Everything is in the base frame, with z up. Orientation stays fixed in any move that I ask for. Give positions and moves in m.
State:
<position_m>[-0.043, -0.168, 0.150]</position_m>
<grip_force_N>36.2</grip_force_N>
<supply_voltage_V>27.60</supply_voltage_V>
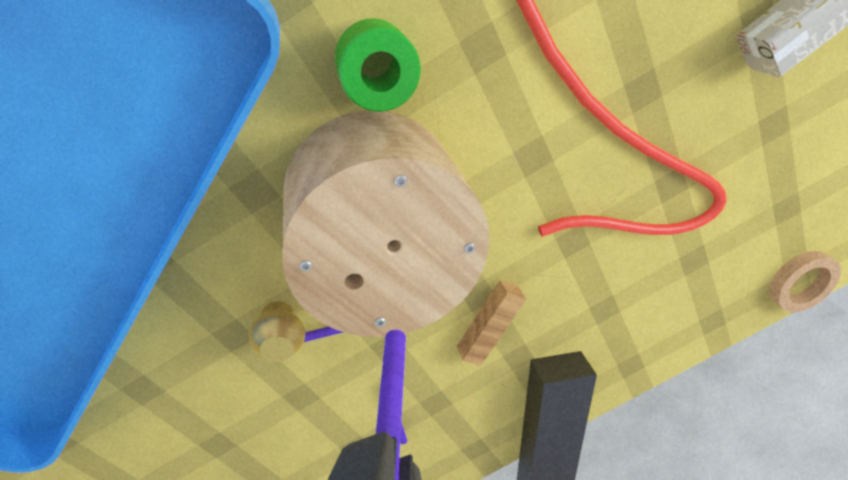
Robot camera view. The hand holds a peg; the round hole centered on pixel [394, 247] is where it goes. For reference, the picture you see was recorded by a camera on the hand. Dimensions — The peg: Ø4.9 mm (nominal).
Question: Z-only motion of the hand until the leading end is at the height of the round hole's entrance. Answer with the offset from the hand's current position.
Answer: [0.000, 0.000, -0.067]
